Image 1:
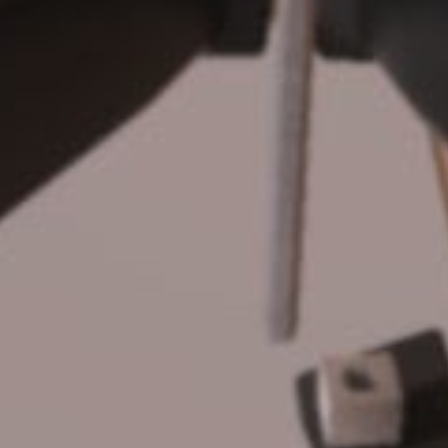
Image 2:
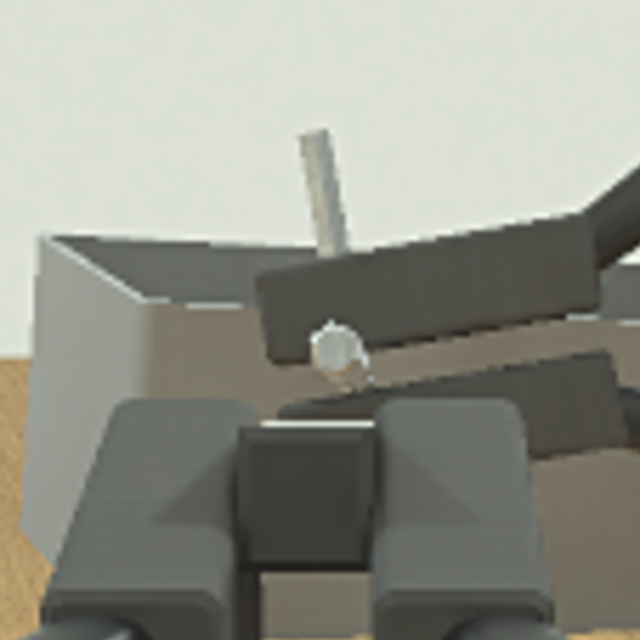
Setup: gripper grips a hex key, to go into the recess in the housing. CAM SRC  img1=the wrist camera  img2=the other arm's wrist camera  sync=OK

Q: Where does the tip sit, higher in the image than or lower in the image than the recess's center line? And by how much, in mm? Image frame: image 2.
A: 7.7 mm higher
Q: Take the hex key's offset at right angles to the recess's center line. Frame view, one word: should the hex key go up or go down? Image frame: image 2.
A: down
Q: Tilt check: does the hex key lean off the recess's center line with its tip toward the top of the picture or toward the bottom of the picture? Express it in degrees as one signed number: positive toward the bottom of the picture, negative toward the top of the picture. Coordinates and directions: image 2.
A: -0.7
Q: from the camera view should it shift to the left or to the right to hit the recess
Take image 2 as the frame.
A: to the left
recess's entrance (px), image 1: [360, 378]
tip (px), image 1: [279, 334]
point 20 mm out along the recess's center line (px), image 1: [372, 192]
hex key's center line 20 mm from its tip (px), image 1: [289, 140]
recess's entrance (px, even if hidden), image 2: [321, 483]
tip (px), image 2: [334, 349]
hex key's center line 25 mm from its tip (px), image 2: [345, 363]
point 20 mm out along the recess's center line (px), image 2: [331, 473]
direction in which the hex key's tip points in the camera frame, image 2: [-0.01, 0.07, -1.00]
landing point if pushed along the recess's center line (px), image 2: [332, 346]
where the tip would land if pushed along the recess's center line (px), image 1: [277, 389]
